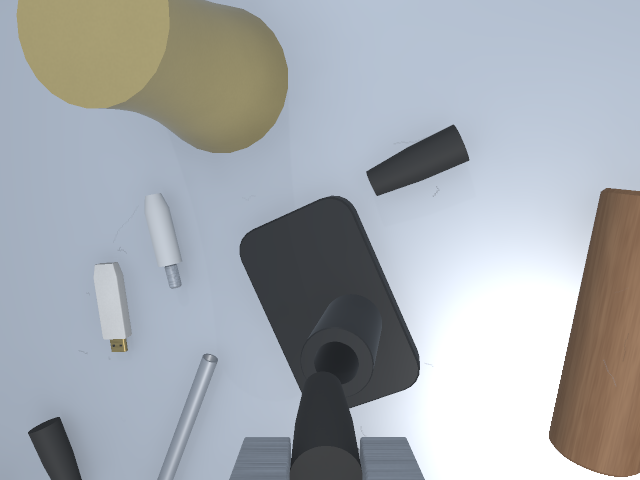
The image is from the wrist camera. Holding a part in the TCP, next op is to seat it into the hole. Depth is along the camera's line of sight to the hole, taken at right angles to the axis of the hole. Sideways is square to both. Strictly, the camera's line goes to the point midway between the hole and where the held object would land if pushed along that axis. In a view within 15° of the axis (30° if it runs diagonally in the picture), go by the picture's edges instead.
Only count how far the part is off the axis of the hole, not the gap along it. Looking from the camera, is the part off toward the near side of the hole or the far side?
Near side
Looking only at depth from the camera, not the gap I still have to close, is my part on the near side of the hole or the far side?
It's on the near side.
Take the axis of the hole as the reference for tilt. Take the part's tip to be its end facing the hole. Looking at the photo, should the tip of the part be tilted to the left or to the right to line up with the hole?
To the right.
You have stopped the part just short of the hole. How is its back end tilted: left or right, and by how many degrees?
Right, 11.7°
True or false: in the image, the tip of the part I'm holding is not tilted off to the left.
False
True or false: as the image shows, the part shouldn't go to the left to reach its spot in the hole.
True
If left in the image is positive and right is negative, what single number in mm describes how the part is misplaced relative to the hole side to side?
+0.8 mm
